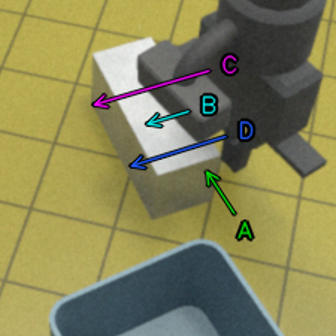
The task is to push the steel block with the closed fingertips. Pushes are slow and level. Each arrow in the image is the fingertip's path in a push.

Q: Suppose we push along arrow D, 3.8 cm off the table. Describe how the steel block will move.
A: It slides, and turns clockwise by about 45° (seen from above).
